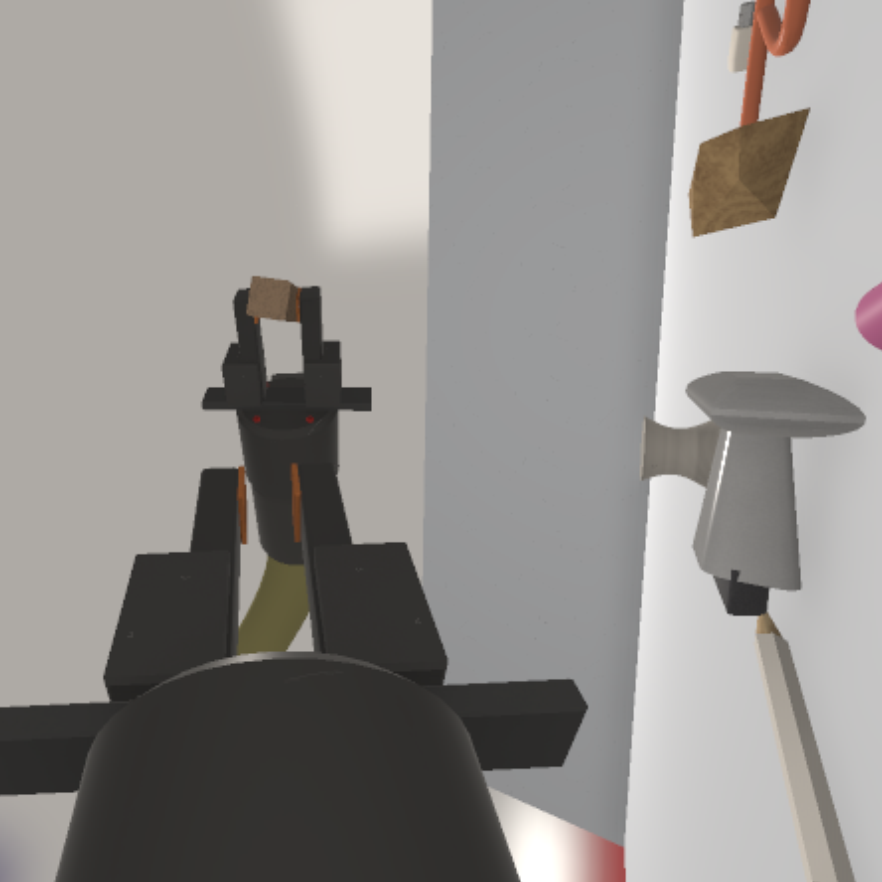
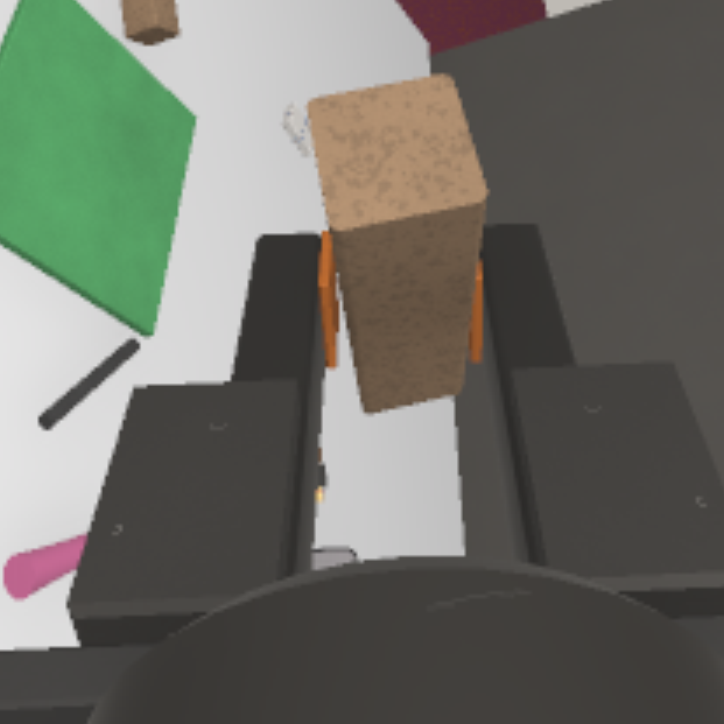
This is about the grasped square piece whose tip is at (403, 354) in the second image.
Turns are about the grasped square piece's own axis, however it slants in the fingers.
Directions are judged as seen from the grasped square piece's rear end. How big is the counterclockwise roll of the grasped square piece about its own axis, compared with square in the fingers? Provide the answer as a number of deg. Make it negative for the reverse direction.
10
